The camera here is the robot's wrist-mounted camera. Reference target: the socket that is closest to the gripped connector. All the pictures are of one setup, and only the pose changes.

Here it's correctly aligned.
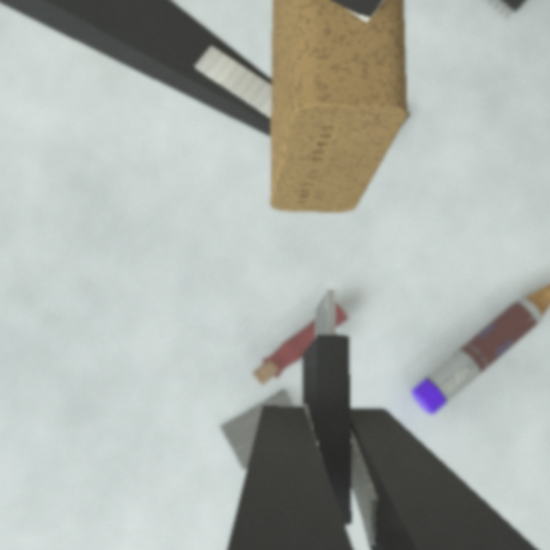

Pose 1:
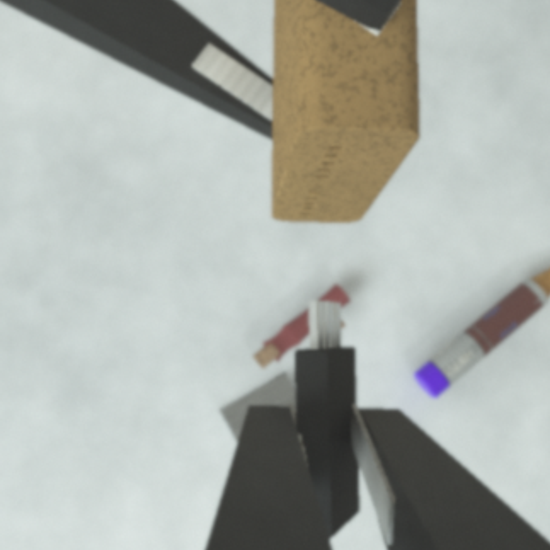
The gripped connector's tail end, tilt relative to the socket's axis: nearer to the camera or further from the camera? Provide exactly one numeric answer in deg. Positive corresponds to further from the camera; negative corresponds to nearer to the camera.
7

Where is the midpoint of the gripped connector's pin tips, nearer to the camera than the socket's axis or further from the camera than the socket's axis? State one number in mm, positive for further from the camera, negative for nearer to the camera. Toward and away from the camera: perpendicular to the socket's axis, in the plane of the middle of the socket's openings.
5

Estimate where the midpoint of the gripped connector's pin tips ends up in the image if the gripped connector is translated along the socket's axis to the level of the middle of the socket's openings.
x=325, y=173

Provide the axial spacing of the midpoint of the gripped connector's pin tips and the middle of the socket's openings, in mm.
19 mm

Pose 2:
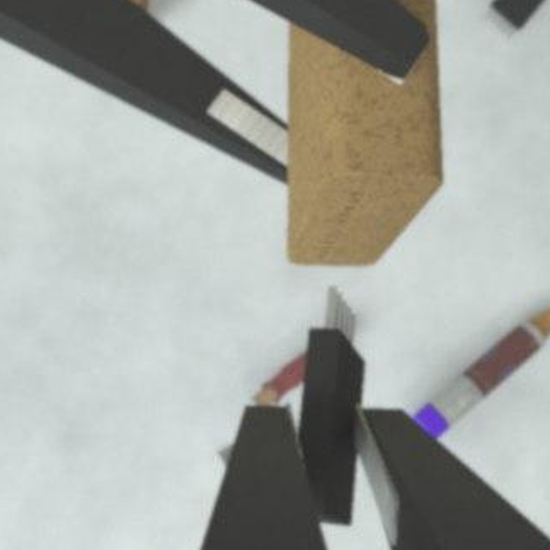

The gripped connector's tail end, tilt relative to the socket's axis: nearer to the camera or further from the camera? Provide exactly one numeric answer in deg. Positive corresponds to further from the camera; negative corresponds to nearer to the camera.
-5

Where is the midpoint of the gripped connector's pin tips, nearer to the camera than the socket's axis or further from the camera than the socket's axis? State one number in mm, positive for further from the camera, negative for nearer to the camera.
6

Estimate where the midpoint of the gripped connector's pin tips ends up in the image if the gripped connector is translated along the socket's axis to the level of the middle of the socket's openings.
x=342, y=220

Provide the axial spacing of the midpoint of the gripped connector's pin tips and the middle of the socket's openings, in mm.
12 mm

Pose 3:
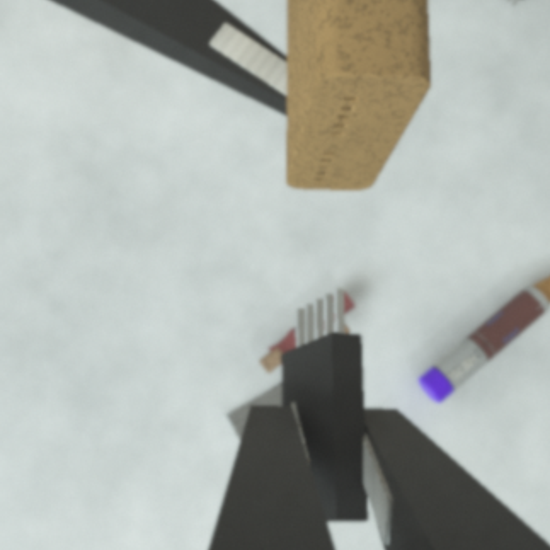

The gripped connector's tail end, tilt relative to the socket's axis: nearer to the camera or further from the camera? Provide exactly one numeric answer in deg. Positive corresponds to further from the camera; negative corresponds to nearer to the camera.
-2

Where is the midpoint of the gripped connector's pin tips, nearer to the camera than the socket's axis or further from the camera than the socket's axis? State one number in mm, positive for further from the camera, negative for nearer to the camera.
3

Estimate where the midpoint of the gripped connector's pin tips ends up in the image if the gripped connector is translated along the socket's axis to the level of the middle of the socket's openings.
x=317, y=125

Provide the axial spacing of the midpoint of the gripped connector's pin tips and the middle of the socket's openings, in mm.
27 mm

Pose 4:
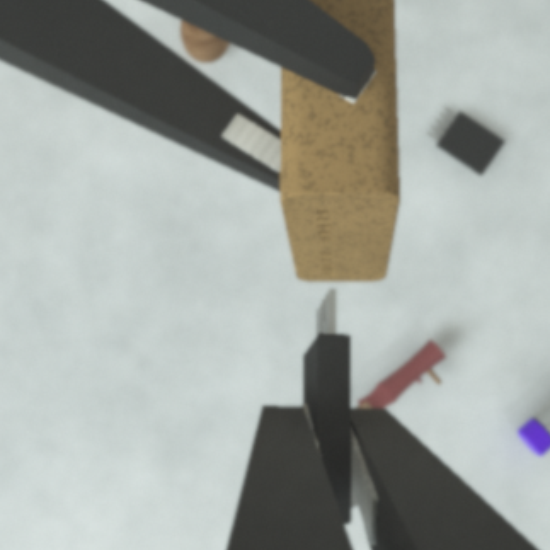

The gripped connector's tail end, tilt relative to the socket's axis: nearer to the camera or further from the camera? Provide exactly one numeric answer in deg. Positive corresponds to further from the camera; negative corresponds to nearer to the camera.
0

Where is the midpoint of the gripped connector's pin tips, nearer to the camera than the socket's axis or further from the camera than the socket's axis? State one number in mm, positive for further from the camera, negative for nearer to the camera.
2

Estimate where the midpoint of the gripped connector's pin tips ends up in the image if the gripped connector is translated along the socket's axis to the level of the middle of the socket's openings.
x=325, y=229

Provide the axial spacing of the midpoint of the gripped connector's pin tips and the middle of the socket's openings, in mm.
11 mm

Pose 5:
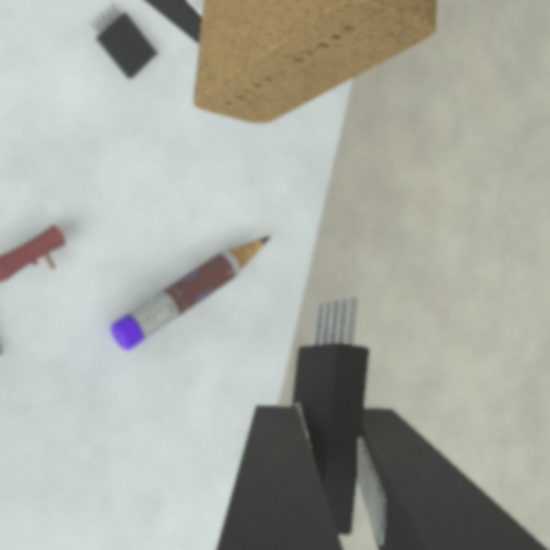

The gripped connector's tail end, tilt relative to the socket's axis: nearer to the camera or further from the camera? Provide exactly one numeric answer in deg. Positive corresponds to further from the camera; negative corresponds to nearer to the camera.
3

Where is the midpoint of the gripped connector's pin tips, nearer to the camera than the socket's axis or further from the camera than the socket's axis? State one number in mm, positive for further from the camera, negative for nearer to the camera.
4

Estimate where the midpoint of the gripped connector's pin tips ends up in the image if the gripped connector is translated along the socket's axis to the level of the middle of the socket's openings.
x=352, y=59

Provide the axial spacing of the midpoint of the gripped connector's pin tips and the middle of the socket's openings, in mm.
38 mm

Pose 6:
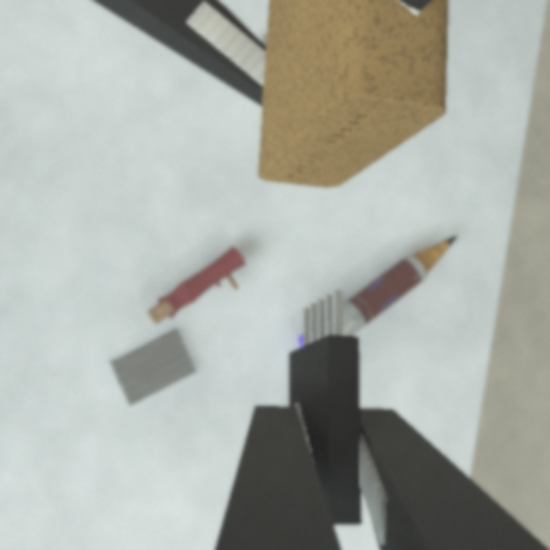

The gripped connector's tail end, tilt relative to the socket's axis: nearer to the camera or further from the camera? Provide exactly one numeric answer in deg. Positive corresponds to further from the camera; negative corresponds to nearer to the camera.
-4

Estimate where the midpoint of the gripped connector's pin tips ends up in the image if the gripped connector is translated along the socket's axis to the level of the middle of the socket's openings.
x=329, y=129

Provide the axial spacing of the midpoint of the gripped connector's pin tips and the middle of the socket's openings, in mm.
26 mm
